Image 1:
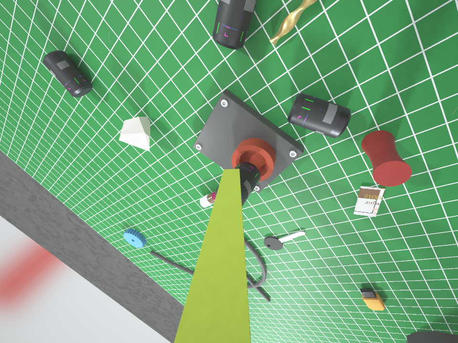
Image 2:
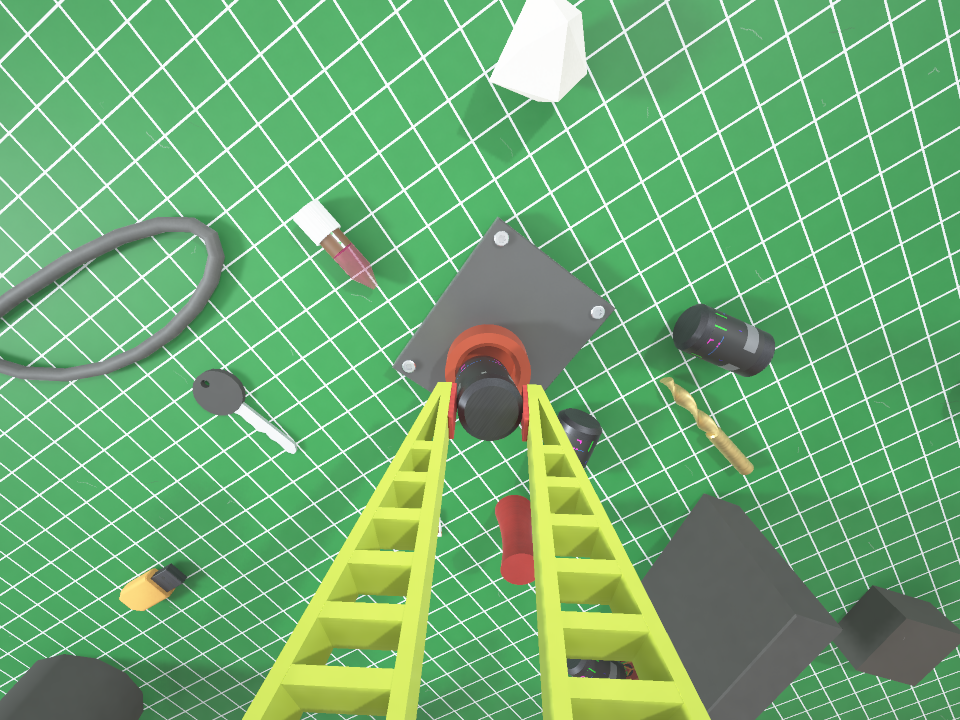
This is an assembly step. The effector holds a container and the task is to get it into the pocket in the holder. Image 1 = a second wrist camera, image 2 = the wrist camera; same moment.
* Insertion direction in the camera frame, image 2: [-0.01, -0.36, 0.93]
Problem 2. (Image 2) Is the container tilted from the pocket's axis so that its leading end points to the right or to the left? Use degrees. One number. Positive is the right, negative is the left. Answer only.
-4
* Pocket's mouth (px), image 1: (251, 164)
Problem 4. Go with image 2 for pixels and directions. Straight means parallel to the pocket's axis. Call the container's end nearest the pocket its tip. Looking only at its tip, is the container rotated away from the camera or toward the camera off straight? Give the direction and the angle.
Away from the camera, 8°
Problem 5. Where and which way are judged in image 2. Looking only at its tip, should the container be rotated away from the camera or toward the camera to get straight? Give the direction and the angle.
Toward the camera, 8°
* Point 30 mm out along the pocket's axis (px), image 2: (490, 408)
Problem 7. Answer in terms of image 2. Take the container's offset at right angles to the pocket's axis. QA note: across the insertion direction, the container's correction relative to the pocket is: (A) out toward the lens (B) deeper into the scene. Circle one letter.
B
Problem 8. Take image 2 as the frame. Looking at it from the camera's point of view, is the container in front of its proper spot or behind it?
front
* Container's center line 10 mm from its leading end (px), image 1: (243, 179)
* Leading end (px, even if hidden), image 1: (248, 172)
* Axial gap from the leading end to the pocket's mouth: 7.8 mm
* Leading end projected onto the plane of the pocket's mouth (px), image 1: (251, 167)
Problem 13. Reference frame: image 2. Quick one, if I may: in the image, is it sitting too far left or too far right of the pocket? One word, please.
left
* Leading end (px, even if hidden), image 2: (481, 380)
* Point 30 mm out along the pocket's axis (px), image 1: (241, 187)
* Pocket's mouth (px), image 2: (487, 374)
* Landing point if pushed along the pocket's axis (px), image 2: (481, 372)
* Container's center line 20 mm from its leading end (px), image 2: (486, 396)
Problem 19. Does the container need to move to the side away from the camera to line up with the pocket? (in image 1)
No
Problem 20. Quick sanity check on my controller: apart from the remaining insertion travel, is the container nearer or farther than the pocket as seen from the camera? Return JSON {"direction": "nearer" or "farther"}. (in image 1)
{"direction": "farther"}
